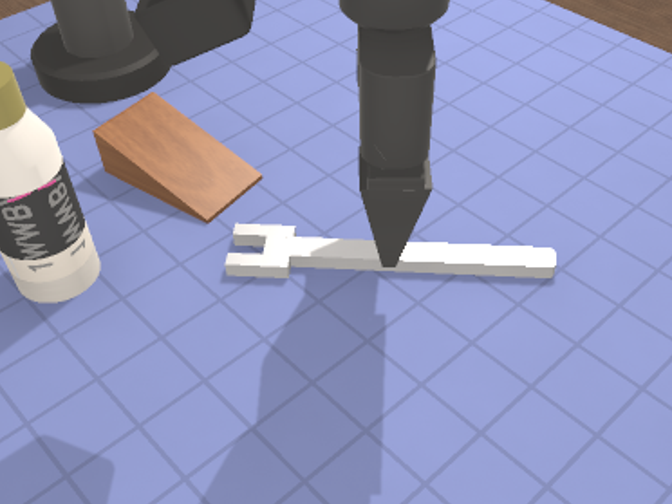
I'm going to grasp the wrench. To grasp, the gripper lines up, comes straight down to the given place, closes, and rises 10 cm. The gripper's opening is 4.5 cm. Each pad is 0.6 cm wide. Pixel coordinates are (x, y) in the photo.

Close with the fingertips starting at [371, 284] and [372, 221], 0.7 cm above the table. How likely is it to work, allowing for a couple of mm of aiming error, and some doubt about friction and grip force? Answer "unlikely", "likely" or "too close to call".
too close to call
